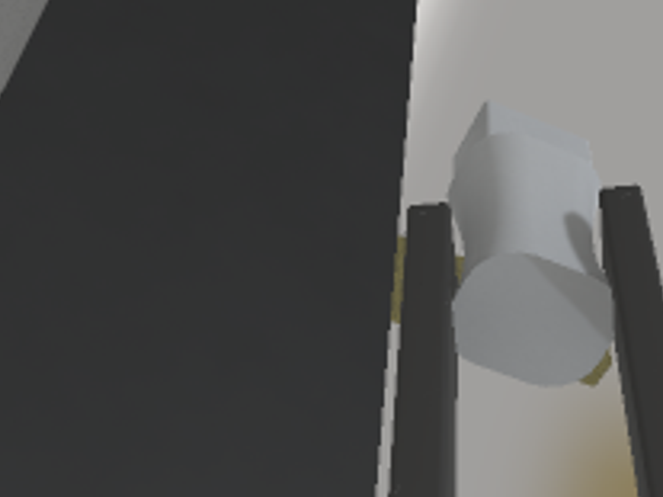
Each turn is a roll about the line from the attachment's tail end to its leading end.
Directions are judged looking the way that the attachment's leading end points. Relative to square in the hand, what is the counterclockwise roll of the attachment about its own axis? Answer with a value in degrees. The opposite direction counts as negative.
-30
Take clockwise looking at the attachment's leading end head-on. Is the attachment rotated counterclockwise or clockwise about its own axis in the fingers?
Counterclockwise
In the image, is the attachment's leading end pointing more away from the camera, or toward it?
Away
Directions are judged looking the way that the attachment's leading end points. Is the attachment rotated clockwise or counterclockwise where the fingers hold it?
Clockwise
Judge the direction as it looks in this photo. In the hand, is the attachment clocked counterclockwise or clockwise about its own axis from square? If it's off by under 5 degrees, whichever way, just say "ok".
Clockwise
